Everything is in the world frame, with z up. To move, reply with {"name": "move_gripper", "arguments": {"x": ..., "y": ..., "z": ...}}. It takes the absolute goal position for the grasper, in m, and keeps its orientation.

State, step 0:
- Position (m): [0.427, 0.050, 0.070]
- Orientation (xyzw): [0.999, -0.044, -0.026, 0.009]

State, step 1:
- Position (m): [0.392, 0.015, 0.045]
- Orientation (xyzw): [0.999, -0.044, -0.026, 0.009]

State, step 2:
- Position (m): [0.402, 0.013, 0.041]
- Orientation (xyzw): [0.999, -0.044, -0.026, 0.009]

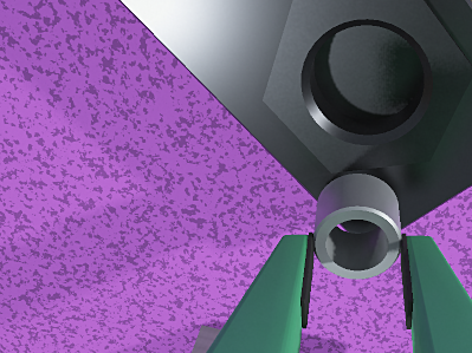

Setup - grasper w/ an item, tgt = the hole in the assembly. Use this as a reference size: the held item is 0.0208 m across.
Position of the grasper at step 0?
[0.427, 0.050, 0.070]
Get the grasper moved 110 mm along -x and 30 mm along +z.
{"name": "move_gripper", "arguments": {"x": 0.292, "y": 0.013, "z": 0.071}}
